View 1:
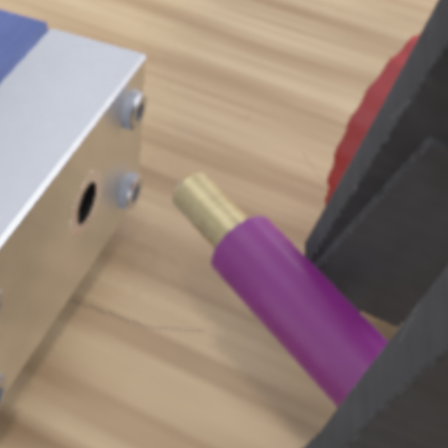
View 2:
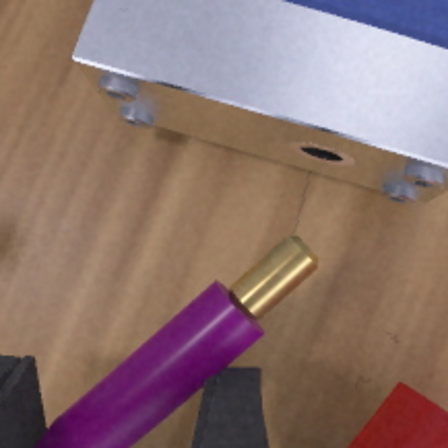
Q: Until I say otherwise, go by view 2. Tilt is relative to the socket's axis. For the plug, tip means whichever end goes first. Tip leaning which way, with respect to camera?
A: Toward the camera.
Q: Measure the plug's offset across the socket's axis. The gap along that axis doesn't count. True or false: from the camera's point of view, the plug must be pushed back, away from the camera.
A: True
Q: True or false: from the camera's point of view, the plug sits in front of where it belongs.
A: True
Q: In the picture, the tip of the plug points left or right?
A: right
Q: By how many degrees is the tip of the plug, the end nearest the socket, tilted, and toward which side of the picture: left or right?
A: 32° to the right
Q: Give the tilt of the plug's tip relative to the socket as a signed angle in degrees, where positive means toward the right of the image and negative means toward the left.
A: +32°
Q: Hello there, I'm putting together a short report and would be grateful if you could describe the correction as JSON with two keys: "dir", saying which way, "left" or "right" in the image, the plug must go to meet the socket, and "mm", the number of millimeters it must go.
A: {"dir": "left", "mm": 2}
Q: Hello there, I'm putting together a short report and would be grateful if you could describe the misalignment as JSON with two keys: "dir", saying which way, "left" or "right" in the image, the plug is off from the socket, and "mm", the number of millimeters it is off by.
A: {"dir": "right", "mm": 2}
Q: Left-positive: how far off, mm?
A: -2 mm
